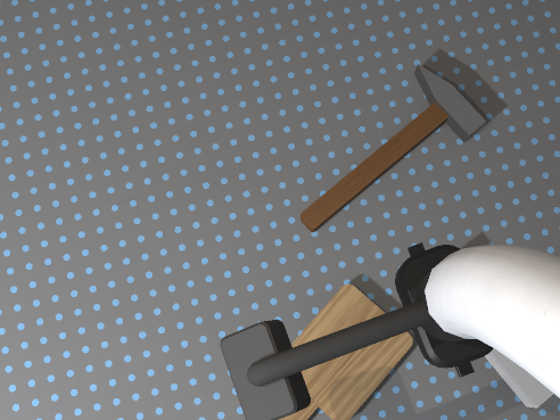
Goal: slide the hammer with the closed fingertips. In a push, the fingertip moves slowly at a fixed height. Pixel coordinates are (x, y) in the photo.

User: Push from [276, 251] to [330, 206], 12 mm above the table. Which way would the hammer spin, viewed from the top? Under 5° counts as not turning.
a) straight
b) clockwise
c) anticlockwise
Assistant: a
